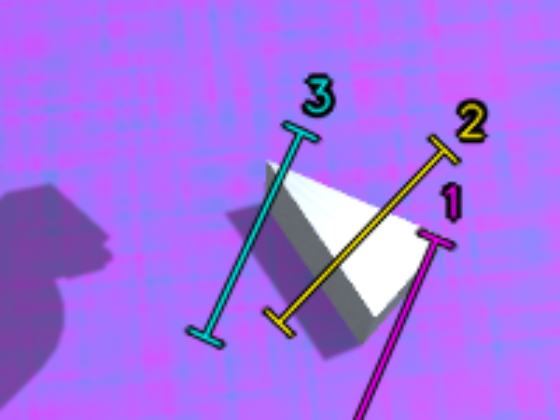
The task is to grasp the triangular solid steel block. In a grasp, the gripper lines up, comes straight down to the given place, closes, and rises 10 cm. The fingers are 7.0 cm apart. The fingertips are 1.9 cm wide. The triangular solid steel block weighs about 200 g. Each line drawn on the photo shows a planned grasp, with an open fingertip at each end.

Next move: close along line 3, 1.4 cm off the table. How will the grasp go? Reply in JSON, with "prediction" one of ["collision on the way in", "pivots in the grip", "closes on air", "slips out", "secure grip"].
{"prediction": "secure grip"}
